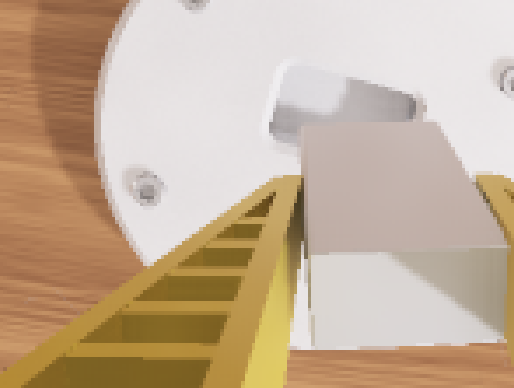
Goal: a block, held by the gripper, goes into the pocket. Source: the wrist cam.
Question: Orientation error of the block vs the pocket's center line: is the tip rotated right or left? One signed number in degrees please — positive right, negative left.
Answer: -1
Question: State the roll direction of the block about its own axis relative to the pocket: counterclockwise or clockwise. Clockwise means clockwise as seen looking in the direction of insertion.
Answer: Counterclockwise
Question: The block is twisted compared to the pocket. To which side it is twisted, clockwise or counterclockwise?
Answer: Counterclockwise
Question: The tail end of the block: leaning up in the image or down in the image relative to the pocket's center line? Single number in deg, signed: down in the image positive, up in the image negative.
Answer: 1
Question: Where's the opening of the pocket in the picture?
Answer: (343, 119)
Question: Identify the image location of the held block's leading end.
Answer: (369, 157)
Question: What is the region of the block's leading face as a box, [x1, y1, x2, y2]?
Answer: [298, 120, 439, 194]
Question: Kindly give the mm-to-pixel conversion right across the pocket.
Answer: 6.3
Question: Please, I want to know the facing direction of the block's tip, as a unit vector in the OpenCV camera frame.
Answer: [-0.12, -0.30, 0.95]
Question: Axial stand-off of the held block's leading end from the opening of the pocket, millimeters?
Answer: Can't tell exactly when looking along the axis: roughly 11 to 29 mm. A look from the side would settle it.
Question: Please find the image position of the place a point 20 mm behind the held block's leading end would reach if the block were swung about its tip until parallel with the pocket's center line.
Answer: (381, 201)
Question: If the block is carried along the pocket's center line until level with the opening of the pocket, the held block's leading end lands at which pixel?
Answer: (358, 116)
